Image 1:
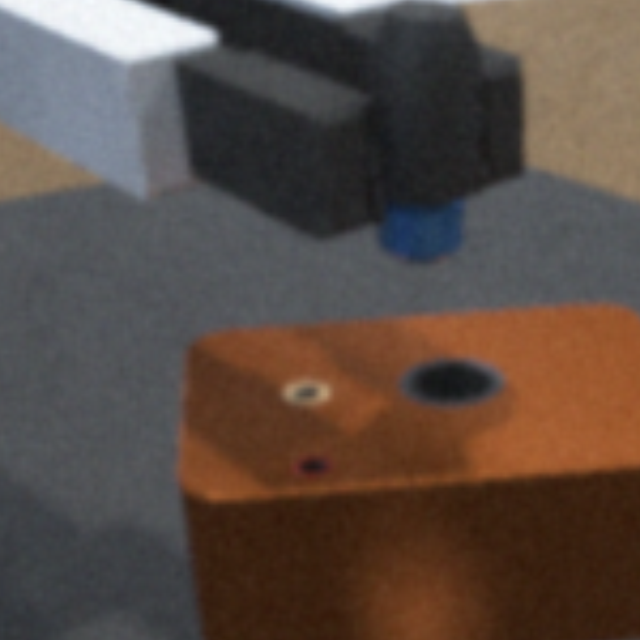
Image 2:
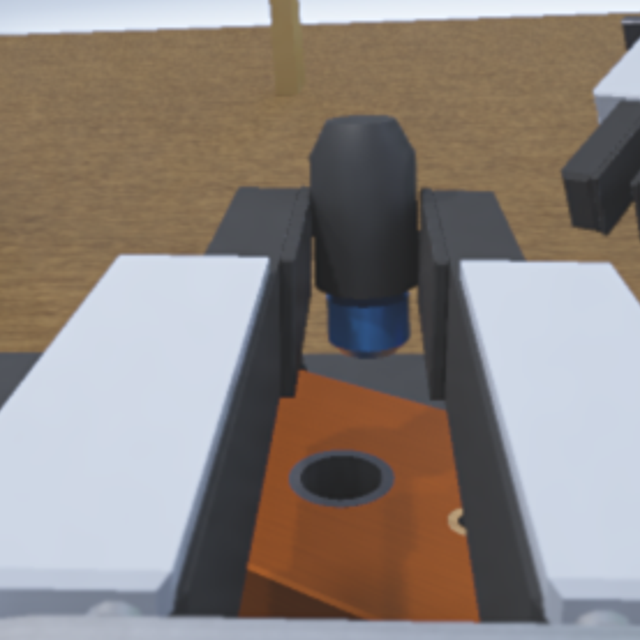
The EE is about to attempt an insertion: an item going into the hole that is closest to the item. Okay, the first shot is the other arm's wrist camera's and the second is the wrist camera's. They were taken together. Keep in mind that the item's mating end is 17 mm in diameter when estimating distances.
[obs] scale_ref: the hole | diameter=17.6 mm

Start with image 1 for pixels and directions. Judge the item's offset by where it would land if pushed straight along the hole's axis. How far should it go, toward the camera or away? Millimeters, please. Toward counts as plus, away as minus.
-2.2 mm
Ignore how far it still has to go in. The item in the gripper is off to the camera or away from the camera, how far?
To the camera, 2.2 mm.
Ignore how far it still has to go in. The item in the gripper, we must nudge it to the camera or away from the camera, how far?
Away from the camera, 2.2 mm.
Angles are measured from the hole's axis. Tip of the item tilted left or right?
Left
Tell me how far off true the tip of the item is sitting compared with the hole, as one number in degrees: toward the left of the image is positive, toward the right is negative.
4°
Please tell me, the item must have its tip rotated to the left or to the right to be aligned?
To the right.
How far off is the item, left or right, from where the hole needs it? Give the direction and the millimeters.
5.6 mm left
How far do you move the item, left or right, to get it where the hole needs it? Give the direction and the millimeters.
5.6 mm right
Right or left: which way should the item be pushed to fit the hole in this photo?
It should be pushed to the right.
